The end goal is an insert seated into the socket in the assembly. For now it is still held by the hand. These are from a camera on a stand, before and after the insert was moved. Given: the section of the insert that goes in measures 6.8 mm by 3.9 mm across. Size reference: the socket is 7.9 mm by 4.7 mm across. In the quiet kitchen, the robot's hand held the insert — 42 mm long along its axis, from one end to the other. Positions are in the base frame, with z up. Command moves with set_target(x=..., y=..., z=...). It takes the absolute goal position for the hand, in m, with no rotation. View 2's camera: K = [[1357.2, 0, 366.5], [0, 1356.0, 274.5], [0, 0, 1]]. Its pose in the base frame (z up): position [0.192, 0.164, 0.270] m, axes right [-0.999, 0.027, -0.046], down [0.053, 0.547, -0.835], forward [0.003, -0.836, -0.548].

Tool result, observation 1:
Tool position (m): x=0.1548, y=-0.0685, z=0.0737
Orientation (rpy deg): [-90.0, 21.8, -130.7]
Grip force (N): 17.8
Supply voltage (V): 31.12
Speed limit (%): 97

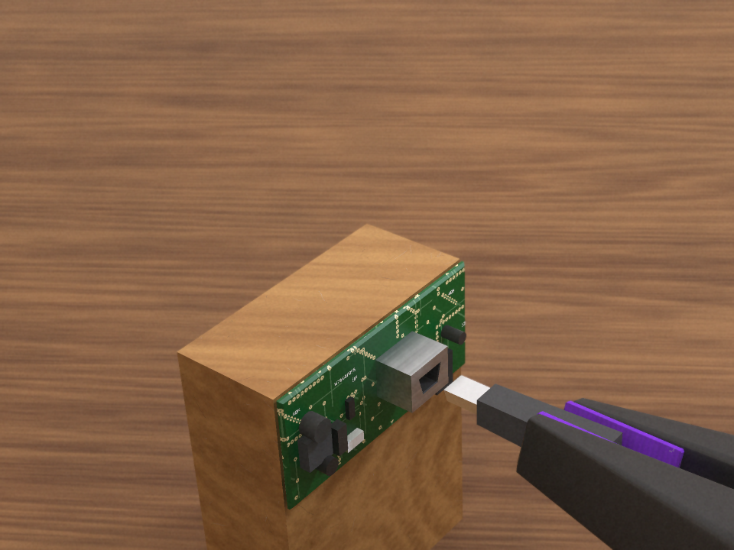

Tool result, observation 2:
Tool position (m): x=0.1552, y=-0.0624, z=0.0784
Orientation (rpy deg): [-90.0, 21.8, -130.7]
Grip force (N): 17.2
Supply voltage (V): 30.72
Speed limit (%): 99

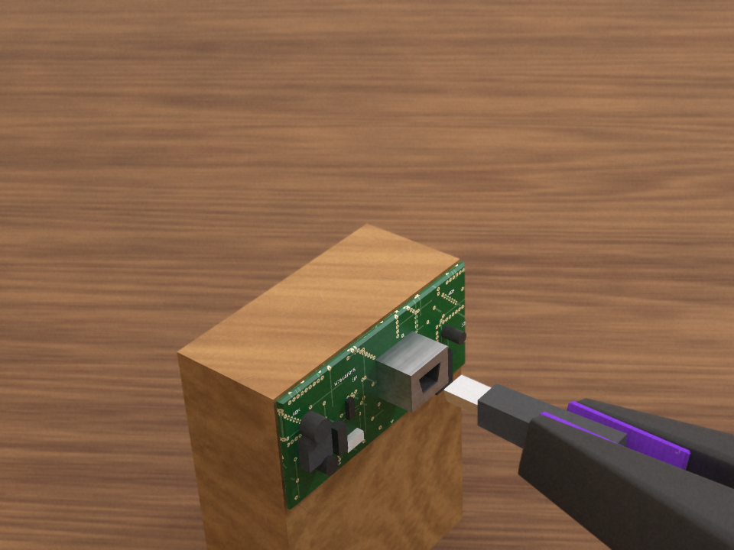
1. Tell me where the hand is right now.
x=0.1552, y=-0.0624, z=0.0784
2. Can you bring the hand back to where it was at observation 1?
set_target(x=0.1548, y=-0.0685, z=0.0737)
